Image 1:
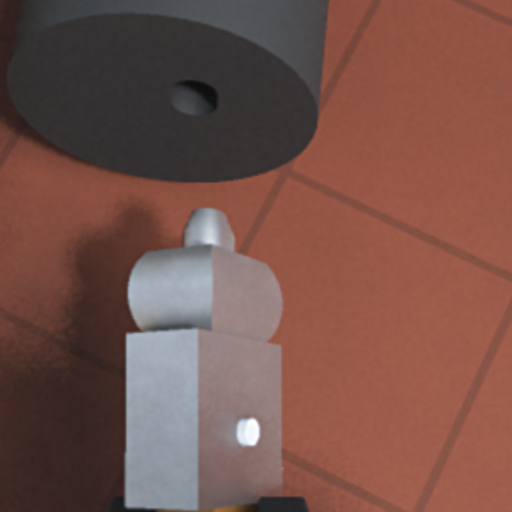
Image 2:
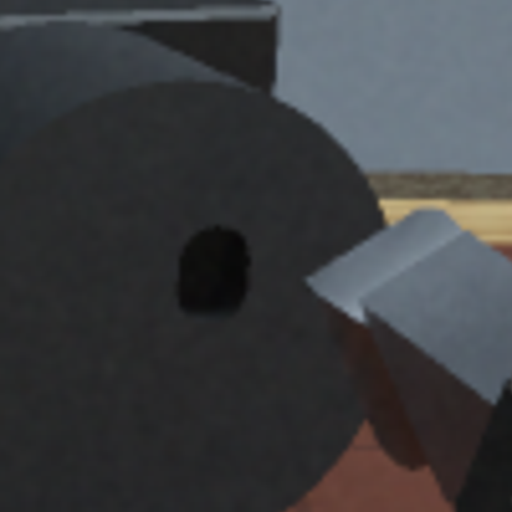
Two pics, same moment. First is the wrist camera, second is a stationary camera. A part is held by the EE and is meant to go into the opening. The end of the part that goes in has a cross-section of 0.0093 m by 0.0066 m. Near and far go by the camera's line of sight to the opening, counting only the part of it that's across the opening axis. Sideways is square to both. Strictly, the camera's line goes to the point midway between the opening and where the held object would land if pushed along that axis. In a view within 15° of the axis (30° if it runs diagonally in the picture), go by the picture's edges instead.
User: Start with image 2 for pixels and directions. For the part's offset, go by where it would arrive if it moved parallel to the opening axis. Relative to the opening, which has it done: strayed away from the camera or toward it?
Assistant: away
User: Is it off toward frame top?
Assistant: Yes
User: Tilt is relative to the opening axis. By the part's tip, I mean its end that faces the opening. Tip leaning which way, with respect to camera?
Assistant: Toward the camera.
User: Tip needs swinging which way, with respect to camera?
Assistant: Away from the camera.
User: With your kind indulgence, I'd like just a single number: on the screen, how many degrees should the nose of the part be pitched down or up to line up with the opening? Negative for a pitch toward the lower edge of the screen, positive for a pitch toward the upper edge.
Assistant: -5°
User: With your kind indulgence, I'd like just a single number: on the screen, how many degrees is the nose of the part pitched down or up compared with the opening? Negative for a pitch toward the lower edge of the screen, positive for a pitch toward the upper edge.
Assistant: +5°
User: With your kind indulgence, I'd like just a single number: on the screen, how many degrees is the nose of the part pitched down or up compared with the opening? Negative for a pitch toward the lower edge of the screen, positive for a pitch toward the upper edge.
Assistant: +5°
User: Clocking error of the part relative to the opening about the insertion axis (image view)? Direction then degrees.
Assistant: CCW 31 deg
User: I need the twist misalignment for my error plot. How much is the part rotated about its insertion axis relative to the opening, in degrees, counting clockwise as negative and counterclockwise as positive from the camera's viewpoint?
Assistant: 31°
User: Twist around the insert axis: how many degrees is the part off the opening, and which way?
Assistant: 31°, counterclockwise
